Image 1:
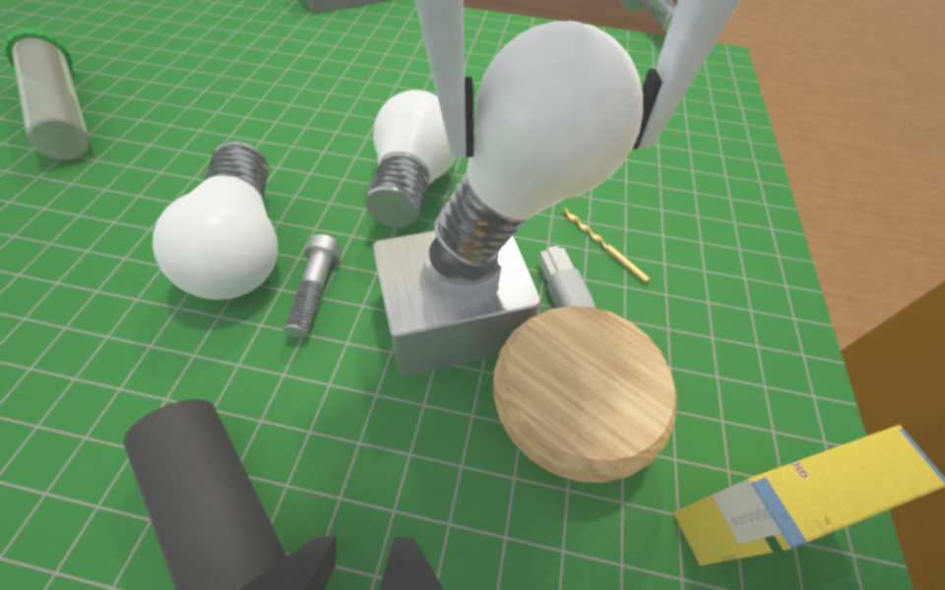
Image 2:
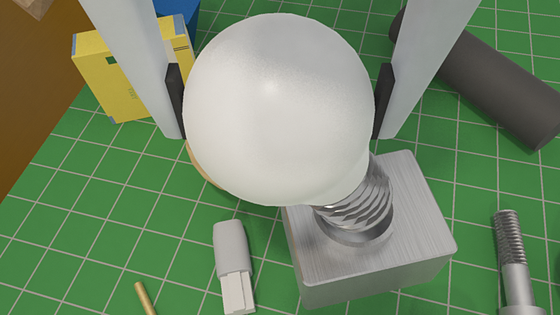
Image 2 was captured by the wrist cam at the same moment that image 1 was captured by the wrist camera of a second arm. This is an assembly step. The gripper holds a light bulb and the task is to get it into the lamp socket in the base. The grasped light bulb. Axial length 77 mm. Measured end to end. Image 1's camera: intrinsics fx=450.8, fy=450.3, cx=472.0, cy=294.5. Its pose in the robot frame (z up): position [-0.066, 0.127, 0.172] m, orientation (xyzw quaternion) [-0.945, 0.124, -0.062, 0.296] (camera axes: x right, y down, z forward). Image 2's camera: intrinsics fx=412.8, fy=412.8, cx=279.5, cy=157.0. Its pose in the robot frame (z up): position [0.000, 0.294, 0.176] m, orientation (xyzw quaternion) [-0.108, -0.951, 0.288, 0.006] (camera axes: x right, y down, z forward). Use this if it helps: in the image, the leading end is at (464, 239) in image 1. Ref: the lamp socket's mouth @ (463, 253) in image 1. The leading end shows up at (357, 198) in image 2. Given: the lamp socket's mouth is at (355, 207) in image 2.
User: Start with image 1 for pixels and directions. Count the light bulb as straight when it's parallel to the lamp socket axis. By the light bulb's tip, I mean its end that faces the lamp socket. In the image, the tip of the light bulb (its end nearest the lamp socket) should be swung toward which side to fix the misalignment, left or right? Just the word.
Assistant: right

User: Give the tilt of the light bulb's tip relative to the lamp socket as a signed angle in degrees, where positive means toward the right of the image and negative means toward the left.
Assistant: -26.1°

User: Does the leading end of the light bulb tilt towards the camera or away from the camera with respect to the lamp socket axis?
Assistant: towards

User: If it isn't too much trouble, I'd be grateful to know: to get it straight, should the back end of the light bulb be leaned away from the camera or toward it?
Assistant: Toward
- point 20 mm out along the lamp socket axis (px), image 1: (465, 214)
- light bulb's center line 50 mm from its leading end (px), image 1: (546, 129)
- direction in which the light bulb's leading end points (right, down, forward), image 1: [-0.48, 0.55, 0.68]
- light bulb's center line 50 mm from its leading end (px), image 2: (287, 122)
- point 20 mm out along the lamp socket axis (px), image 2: (361, 178)
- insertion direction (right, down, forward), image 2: [0.05, 0.55, 0.83]
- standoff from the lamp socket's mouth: 7.2 mm
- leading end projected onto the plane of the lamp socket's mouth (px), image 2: (355, 207)
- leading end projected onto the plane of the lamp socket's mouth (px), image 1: (464, 252)

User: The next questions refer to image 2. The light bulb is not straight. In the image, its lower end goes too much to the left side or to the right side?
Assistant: right
